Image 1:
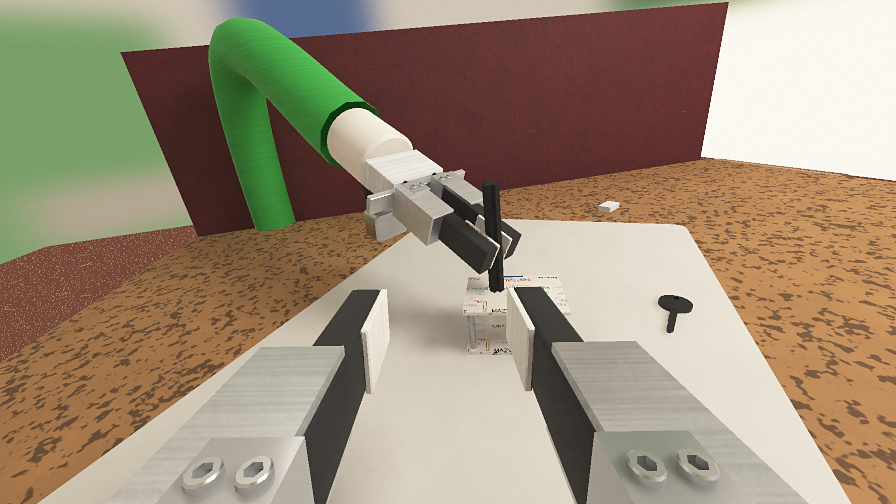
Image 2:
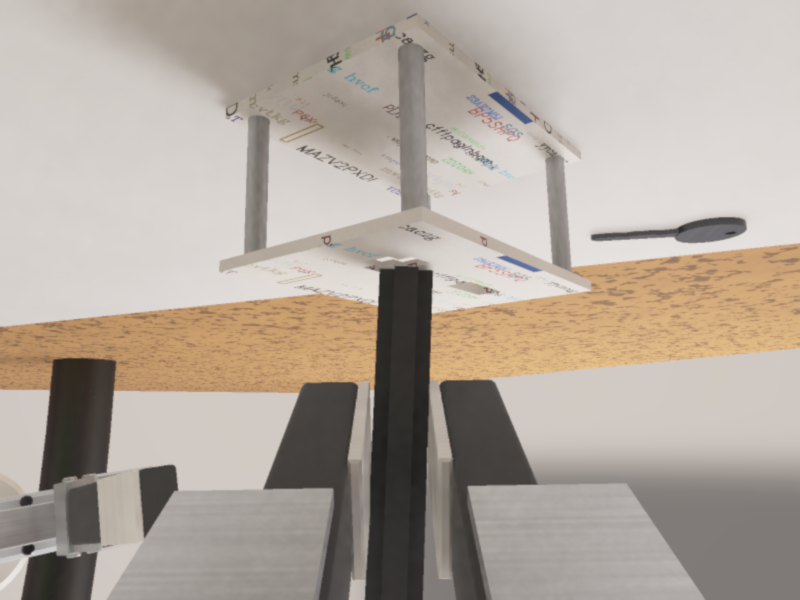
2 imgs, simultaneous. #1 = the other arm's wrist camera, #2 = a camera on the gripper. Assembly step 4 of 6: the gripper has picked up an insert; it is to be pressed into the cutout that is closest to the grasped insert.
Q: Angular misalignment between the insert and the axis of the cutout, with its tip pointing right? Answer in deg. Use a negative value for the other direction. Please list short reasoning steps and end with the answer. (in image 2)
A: Tip at [406, 271]
50 mm back along its center line: [397, 504]
If it were straight, that would be at [410, 506]
The difference has a component of 13.5 px left
At about 4.79 px/mm, that's 13.5 / 4.79 = 2.8 mm
Its rear end leans asin(2.8 / 50) = 3° that way, so its tip points right
Final answer: 3
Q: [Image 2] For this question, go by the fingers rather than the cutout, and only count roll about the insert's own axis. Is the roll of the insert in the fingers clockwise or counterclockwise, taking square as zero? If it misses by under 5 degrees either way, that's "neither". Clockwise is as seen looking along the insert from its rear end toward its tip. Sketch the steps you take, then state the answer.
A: Across its tip, its midline runs from [379, 270] to [432, 272]
Square in the fingers, that would run from [379, 270] to [432, 272]
So it's rolled about 0°
Final answer: neither
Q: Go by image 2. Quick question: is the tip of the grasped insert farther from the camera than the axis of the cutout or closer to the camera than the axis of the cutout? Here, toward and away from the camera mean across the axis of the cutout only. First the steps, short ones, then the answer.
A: Image 2: tip at [406, 271], cutout at [396, 265]
Image 1: tip at [496, 288], cutout at [491, 289]
Let g be the gap along the axis, d the offset away from image 2's camera, and s the offset to the right in image 2
s ≈ 2.2 mm
In image 2 it looks 1.4 mm out along the axis: 0.97 g + 0.24 d = 1.4
In image 1 it looks 4.1 mm across the axis (right is positive): 0.76 d + 0.65 s = 4.1
Solving: g = 0.6 mm, d = 3.5 mm
Final answer: Farther
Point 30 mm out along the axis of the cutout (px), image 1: [489, 256]
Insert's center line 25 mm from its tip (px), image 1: [495, 262]
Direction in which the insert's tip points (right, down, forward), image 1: [0.12, 0.89, 0.44]
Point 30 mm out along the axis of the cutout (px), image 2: [398, 405]
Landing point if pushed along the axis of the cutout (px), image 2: [406, 268]
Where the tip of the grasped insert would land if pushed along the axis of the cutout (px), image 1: [496, 289]
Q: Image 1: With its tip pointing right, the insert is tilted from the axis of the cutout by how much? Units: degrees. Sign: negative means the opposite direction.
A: 0
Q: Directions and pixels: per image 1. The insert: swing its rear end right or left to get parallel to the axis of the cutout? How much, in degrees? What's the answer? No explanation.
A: 0 degrees
